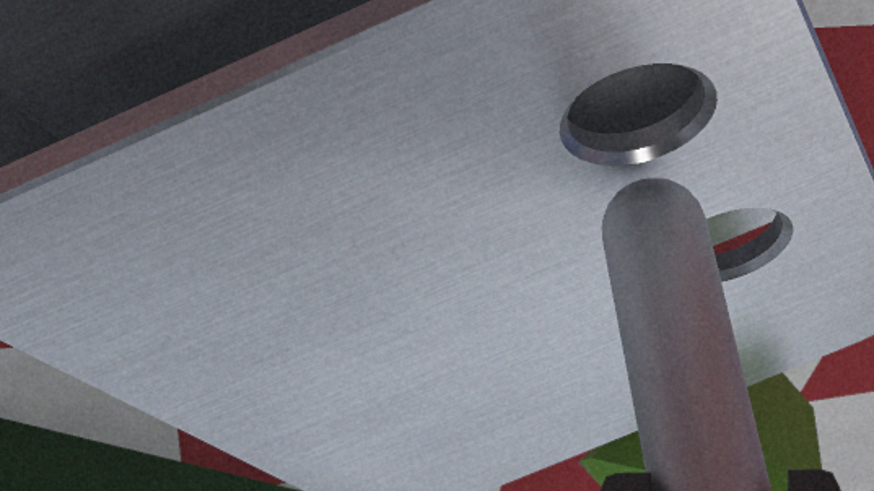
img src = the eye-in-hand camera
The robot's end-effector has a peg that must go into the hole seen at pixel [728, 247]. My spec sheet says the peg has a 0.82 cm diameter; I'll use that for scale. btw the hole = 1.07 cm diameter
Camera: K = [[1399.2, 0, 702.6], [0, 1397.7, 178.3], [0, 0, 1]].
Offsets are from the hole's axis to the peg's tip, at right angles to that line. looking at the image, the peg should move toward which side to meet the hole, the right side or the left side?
the right side
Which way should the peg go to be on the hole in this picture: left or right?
right
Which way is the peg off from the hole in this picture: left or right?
left
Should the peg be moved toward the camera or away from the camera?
away from the camera
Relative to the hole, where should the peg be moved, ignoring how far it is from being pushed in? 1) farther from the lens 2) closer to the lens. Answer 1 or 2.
1
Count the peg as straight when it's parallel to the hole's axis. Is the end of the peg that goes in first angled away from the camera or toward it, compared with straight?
away
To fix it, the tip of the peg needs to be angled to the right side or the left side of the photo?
It needs to be angled to the left side.
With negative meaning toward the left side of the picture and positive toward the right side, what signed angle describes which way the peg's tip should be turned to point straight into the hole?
-4°
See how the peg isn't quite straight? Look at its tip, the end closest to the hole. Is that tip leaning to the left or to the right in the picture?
Right
